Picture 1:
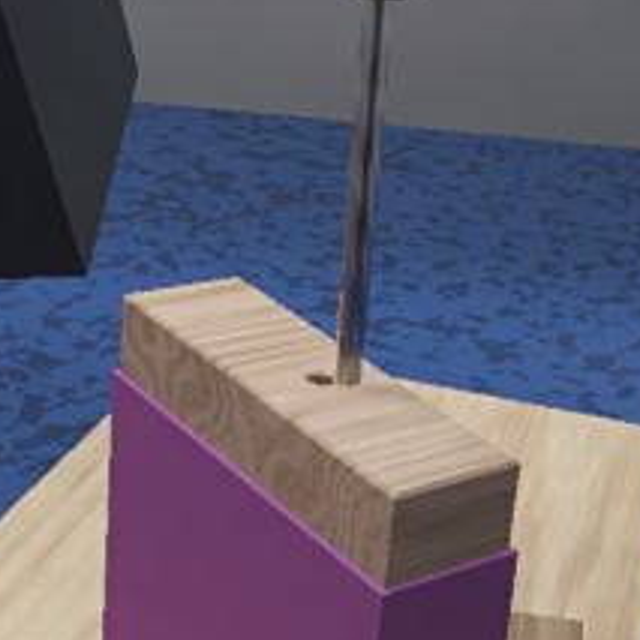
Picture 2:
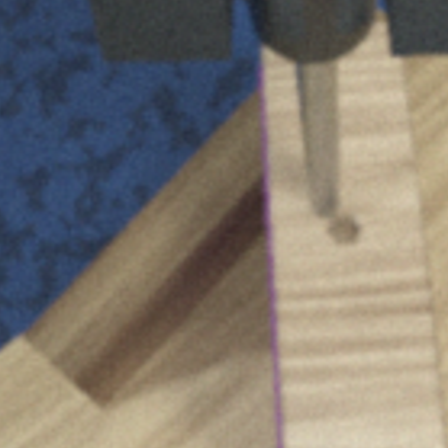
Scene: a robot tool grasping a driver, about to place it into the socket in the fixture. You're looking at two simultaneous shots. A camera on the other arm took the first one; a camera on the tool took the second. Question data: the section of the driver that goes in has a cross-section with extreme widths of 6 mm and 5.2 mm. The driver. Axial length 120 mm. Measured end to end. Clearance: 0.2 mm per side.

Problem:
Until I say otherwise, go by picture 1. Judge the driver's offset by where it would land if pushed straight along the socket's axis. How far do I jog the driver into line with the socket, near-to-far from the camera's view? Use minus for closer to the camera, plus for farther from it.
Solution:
+1.5 mm
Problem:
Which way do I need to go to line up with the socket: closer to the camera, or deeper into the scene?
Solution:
Deeper into the scene.
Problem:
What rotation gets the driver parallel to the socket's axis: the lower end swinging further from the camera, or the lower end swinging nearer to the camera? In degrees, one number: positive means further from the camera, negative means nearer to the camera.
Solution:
4
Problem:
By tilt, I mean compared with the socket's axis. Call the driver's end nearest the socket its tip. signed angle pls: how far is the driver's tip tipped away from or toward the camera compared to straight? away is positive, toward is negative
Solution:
-4°
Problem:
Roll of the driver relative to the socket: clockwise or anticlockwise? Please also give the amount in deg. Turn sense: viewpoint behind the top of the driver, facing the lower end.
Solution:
Clockwise, 3 degrees
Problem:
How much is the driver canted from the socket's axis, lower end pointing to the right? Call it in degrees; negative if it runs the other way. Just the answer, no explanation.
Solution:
1
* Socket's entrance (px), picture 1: (320,377)
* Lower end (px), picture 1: (347,381)
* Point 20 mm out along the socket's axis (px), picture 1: (328,288)
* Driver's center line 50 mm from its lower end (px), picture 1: (366,146)
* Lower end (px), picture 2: (325,207)
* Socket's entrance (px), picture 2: (345,228)
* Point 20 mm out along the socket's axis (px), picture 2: (348,190)
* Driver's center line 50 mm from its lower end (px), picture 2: (319,110)
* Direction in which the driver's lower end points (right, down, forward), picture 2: [0.07, 0.44, 0.89]
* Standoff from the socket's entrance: 0.3 mm
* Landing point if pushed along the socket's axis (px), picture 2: (325,208)
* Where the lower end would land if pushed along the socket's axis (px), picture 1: (347,383)
